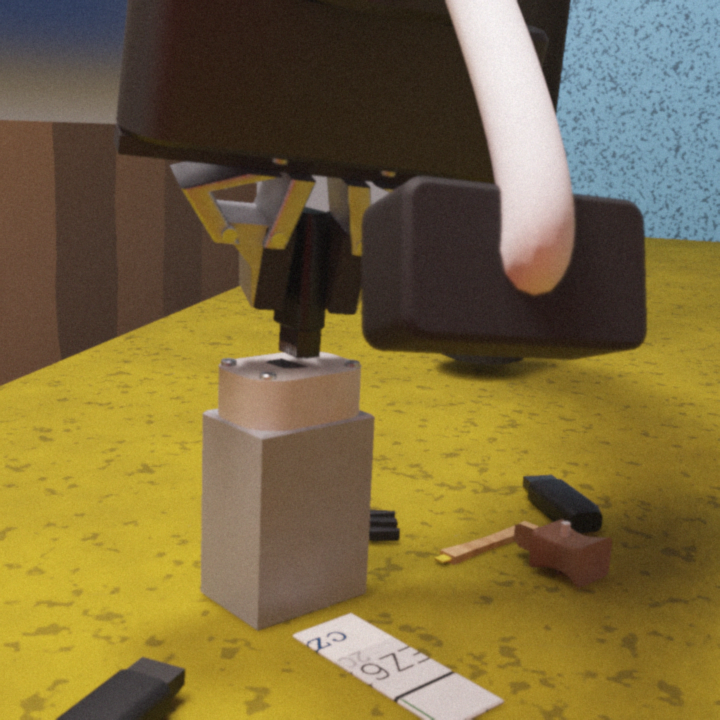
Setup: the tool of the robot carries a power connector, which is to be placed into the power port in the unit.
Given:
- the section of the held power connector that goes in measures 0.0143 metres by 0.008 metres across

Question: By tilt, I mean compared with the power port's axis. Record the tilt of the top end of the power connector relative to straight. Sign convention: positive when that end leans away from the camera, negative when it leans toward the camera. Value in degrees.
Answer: -4°
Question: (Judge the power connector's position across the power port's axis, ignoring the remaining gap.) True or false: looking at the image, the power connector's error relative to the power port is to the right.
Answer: True
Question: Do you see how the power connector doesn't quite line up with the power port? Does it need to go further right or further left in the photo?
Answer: It needs to go further left.
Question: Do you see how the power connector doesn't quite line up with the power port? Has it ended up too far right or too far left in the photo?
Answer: It's ended up too far right.
